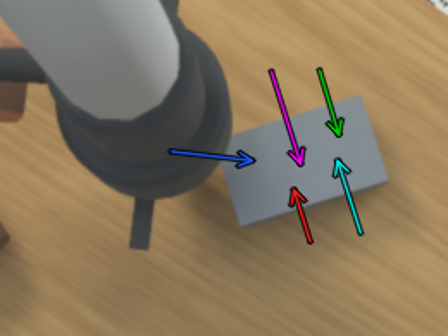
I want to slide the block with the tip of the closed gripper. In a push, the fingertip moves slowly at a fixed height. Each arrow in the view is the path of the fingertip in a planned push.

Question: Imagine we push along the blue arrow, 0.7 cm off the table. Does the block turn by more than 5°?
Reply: No
